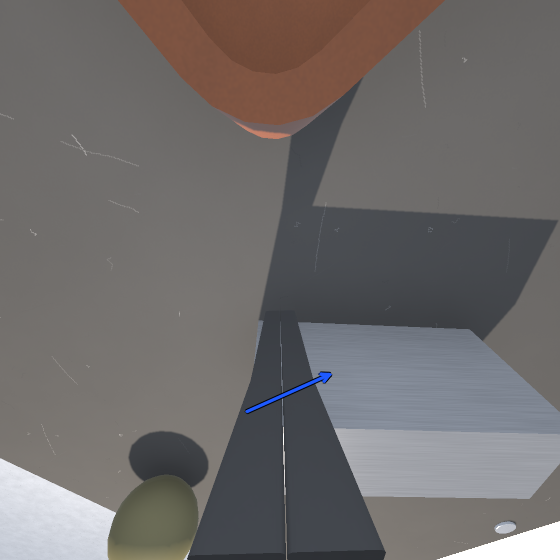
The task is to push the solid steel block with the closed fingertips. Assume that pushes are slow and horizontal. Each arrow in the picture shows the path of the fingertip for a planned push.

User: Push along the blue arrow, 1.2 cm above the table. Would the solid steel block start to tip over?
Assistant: No.
